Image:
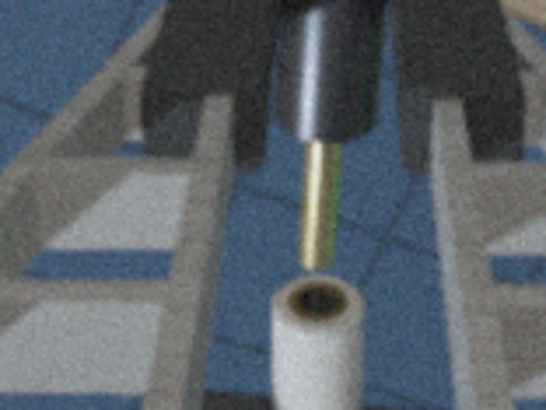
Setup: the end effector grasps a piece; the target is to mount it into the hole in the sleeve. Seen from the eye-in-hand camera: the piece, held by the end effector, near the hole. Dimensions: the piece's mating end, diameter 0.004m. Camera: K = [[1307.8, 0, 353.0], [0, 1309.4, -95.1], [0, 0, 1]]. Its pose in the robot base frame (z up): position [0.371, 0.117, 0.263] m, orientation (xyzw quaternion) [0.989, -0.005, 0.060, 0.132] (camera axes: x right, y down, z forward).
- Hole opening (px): (318, 301)
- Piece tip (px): (316, 262)
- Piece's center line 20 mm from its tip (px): (327, 98)
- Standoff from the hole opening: 3 mm
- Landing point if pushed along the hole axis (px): (316, 287)
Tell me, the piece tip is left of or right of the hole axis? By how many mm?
0 mm
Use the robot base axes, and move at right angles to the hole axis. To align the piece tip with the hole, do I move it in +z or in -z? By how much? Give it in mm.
2 mm +z
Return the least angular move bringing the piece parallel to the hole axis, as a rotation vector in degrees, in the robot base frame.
[0, 0, 3]
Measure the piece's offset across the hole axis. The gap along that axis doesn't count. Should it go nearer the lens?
Yes
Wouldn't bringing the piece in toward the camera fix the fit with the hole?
Yes
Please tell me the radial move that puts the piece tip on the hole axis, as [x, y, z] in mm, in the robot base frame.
[0.0, -0.3, 2.4]
